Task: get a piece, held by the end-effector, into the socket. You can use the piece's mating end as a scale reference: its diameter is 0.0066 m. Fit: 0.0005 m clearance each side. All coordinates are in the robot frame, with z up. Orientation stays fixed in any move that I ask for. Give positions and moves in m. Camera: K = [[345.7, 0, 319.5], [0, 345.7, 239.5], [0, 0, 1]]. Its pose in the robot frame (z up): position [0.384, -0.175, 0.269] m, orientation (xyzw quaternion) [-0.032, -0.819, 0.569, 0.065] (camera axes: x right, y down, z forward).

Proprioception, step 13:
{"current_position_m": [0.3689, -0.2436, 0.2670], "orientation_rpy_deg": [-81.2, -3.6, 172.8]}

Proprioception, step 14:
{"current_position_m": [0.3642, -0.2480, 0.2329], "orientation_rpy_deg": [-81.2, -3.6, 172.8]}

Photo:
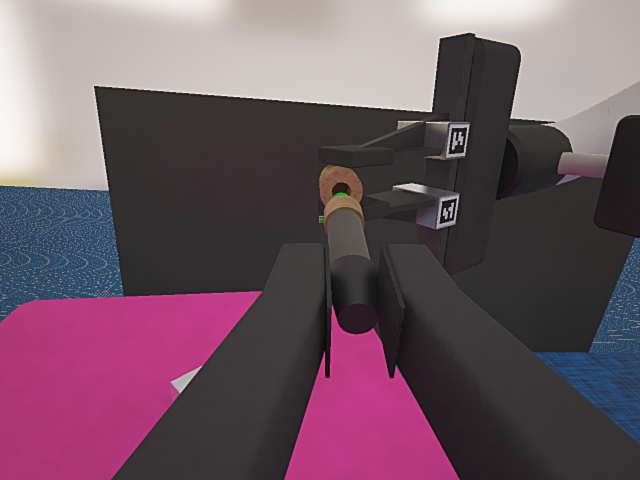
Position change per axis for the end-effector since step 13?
[-0.0047, -0.0044, -0.0341]
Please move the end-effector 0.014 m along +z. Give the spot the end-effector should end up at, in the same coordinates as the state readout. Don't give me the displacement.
[0.3642, -0.2480, 0.2469]
